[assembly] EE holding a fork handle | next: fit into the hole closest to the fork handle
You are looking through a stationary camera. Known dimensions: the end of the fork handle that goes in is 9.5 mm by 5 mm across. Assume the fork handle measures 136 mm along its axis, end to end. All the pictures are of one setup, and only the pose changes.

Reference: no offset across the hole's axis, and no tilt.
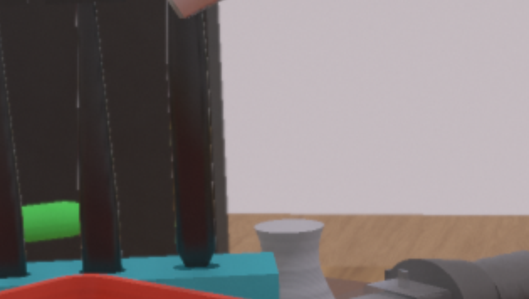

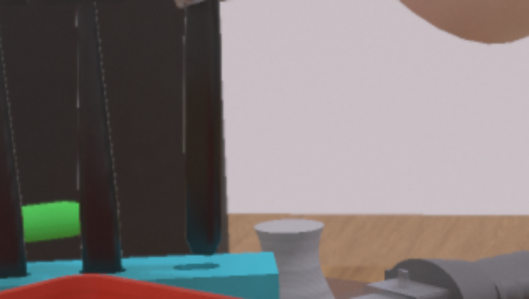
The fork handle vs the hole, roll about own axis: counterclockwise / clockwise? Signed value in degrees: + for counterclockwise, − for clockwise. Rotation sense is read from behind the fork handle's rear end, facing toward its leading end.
-32
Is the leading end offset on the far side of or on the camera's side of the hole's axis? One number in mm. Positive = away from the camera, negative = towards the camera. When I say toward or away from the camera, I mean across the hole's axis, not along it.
0
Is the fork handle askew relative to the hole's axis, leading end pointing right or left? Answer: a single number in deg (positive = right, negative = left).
-3
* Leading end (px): (203, 253)
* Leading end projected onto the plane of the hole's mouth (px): (203, 266)
